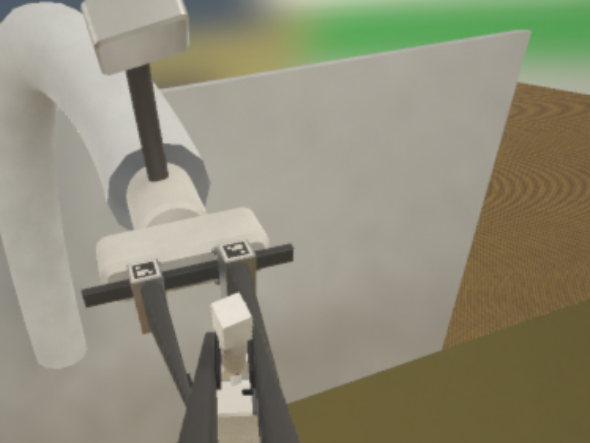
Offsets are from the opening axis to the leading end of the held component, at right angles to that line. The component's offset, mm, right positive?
-4.5 mm

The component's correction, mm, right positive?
4.5 mm
